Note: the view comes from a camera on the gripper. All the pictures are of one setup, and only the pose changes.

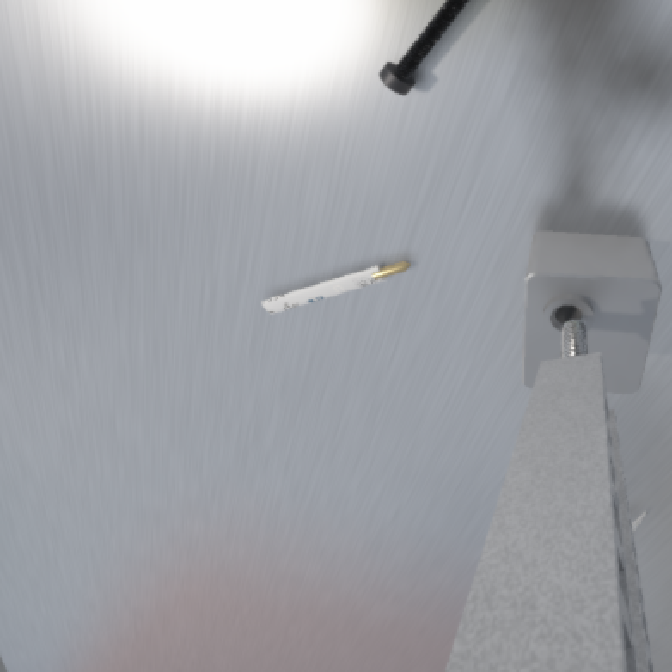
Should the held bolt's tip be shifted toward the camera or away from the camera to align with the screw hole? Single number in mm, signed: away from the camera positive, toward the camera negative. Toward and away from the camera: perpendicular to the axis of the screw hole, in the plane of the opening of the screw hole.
-2

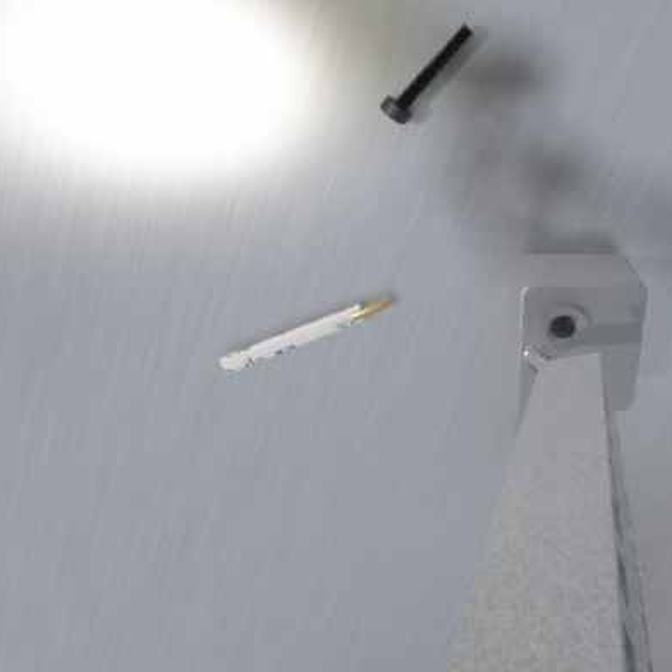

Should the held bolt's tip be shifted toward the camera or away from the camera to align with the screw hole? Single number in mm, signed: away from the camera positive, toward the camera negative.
-1

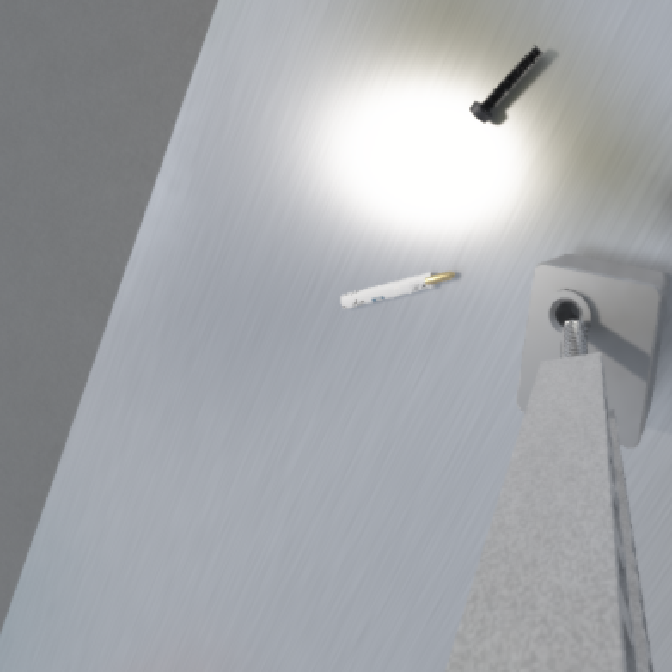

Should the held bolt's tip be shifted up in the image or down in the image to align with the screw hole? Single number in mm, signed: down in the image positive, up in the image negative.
-3

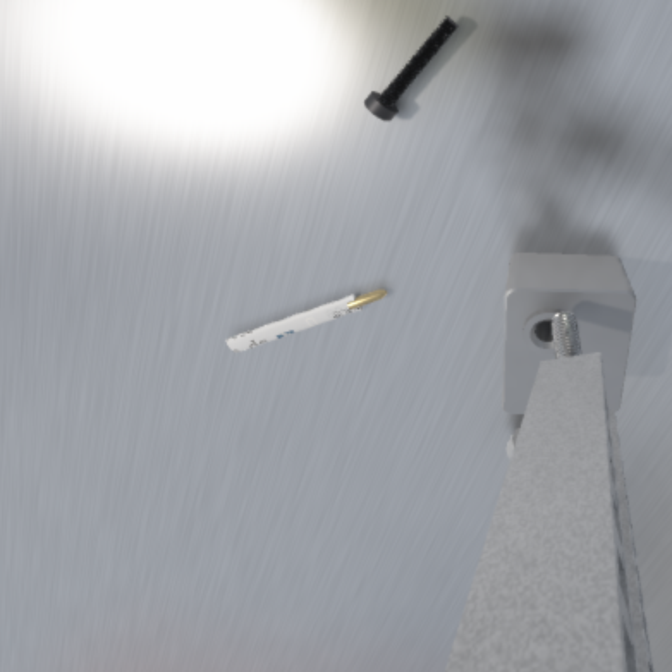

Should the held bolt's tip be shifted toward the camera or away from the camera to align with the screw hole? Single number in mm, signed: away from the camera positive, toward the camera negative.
8

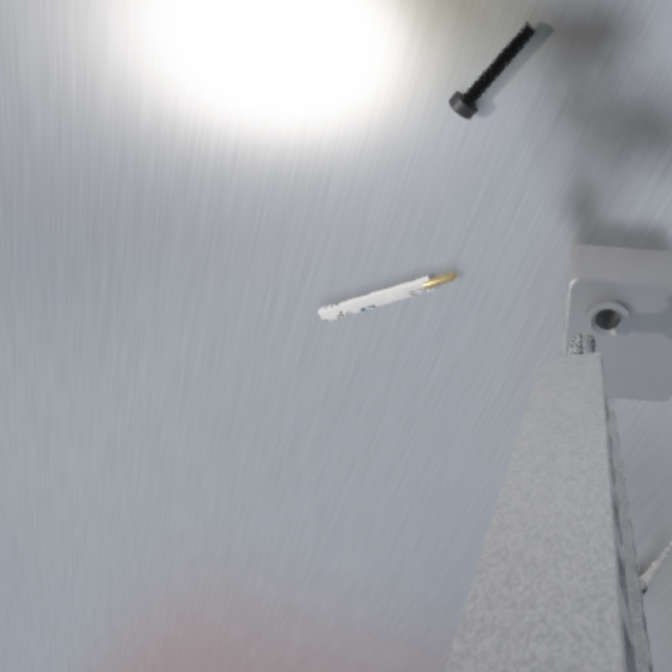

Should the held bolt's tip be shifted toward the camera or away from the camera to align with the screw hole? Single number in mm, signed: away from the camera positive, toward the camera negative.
2

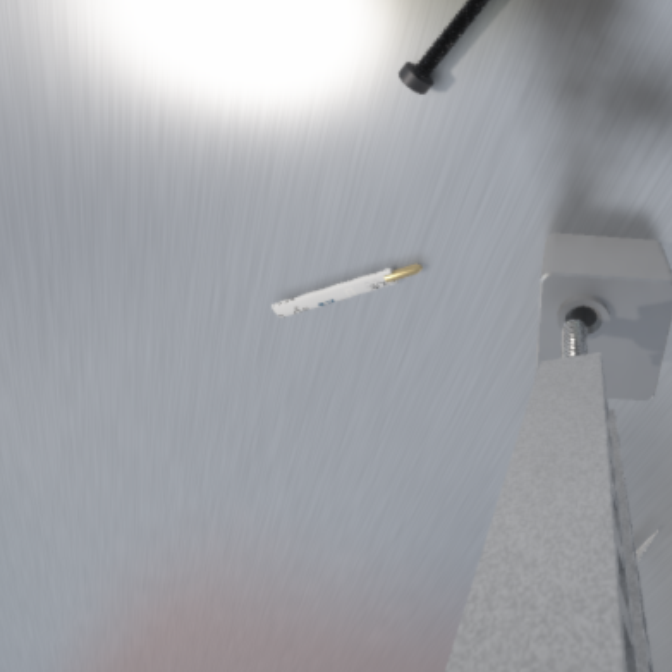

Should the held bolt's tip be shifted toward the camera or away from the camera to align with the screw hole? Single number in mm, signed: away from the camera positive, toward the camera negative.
-2

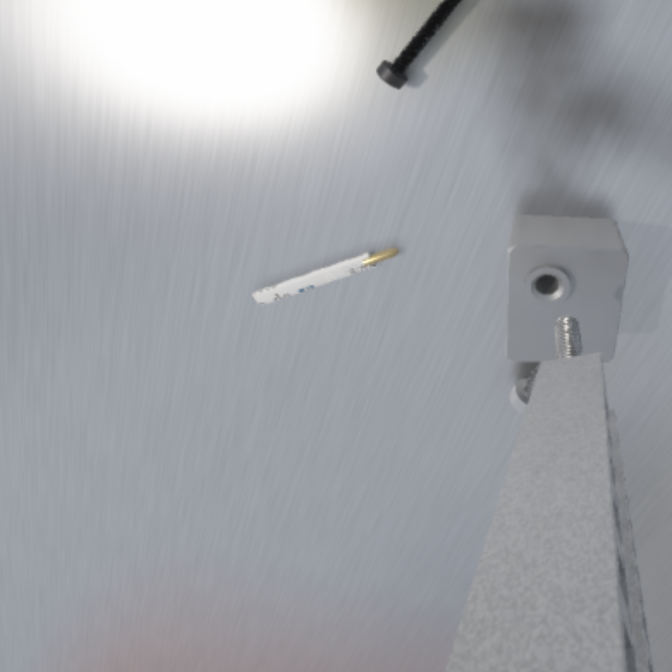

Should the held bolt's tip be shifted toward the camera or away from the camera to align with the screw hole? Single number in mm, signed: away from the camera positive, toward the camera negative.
-1
